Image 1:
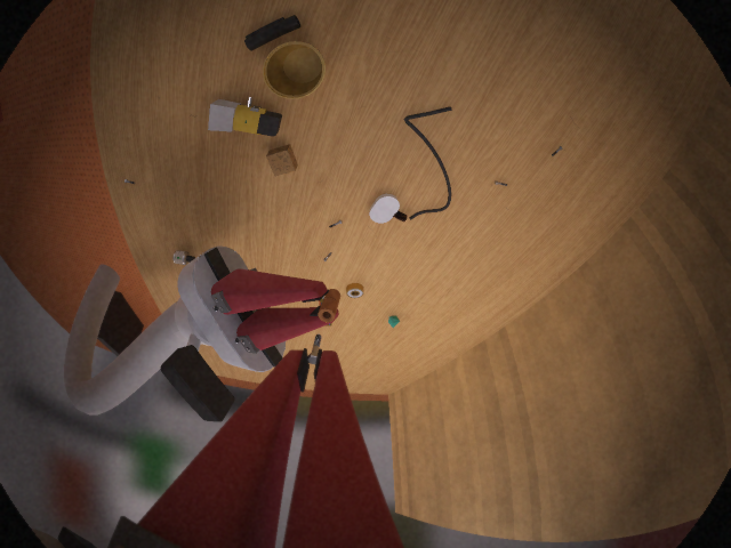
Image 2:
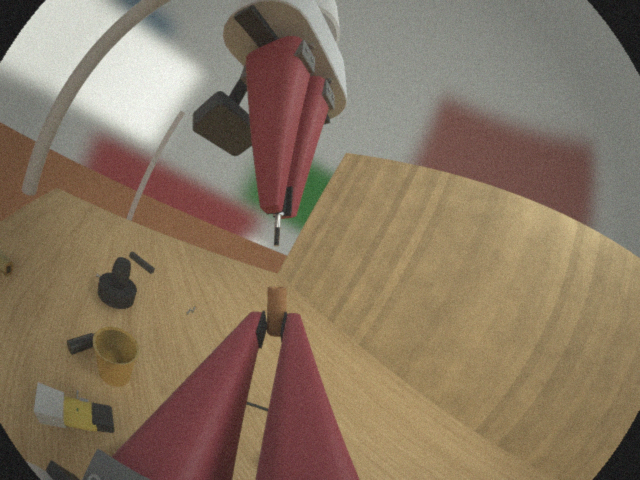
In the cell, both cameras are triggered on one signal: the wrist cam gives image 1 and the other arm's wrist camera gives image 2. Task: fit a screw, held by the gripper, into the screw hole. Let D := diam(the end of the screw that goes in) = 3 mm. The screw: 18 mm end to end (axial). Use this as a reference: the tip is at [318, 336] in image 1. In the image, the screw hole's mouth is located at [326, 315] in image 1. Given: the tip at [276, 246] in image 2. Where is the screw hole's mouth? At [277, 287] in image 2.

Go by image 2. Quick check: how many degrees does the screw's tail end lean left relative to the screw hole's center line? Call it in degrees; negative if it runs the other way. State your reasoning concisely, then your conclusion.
Tip at [276, 246]
10 mm back along its center line: [277, 225]
If it were straight, that would be at [277, 225]
The difference has a component of 0.0 px left
At about 2.03 px/mm, that's 0.0 / 2.03 = 0.0 mm
Its tail end leans asin(0.0 / 10) = 0° that way
Final answer: 0

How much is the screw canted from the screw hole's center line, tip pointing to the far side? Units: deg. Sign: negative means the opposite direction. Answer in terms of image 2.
-5

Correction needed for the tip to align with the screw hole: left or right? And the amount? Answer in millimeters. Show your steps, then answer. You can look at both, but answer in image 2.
Tip at [276, 246], screw hole at [277, 287]
Gap along the axis ≈ 20.1 mm
Pushed straight in, it lands at [275, 287]
Its miss has a component of 2.1 px left
Scale that way ≈ 2.06 px/mm
Offset = 2.1 / 2.06 = 1.0 mm
Final answer: 1.0 mm right
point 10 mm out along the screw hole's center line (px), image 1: [322, 326]
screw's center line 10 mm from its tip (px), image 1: [315, 349]
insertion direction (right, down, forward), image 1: [0.07, -0.41, 0.91]
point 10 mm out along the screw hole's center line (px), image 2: [277, 266]
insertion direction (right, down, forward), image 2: [-0.03, 1.00, -0.07]
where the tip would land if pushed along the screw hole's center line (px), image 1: [326, 313]
